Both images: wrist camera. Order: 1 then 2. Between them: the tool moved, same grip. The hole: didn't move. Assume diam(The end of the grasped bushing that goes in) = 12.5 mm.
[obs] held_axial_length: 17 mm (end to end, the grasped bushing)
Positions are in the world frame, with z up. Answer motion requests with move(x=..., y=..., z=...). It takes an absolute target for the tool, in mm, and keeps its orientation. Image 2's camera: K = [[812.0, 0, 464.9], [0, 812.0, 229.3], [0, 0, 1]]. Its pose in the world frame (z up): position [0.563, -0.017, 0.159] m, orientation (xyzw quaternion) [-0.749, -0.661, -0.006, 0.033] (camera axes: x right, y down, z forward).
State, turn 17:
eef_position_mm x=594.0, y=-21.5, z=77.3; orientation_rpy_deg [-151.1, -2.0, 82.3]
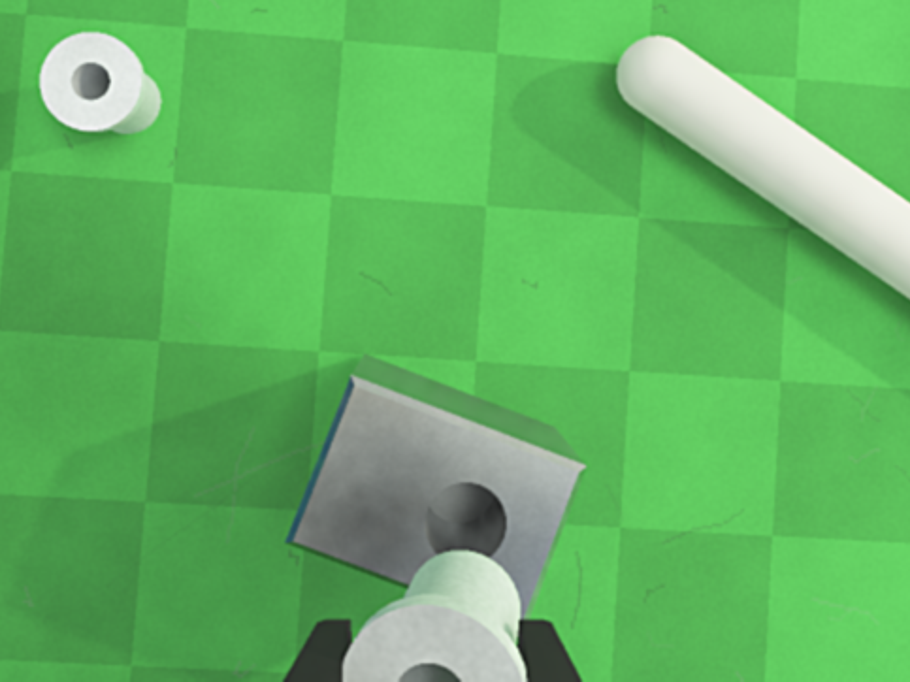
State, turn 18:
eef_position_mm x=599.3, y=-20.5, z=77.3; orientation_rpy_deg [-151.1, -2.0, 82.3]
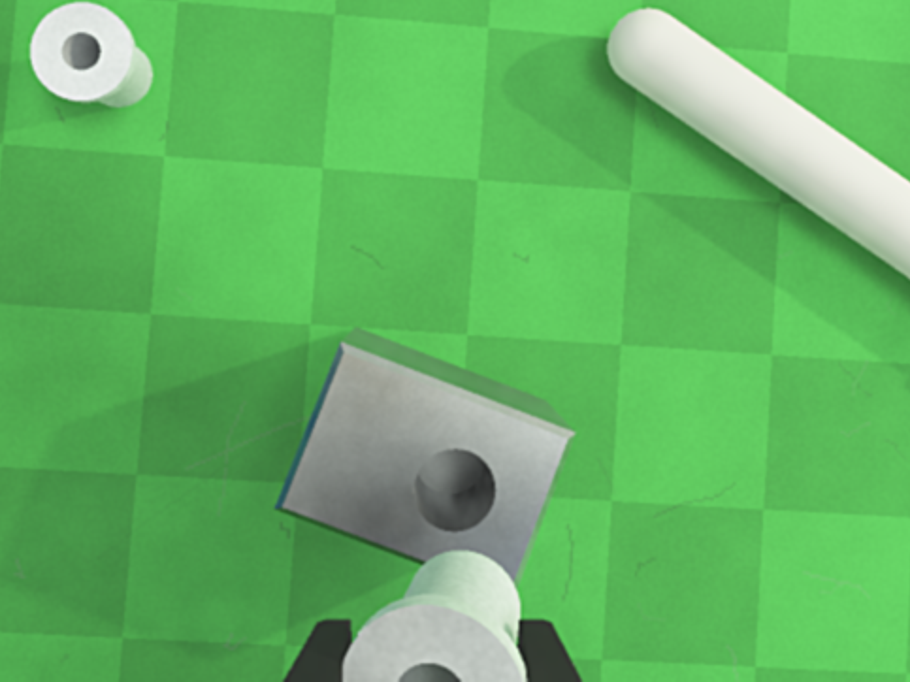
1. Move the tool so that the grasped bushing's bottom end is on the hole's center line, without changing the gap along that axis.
move(x=596.9, y=-19.6, z=77.3)
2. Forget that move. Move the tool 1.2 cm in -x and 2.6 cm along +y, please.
move(x=587.3, y=5.5, z=77.3)
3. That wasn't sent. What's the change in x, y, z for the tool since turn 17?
x=5.3, y=1.0, z=0.0
